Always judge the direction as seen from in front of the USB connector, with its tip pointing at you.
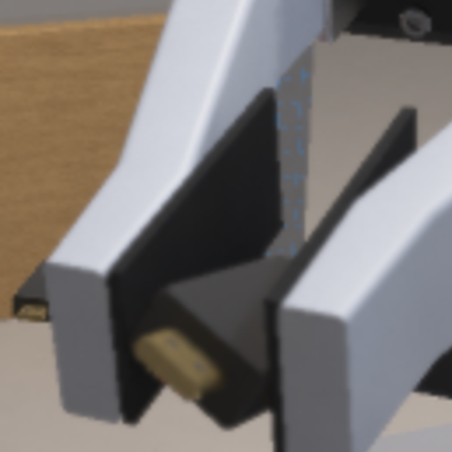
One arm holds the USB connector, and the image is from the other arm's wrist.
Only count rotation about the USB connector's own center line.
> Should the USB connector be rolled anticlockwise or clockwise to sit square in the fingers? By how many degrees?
anticlockwise, 30°
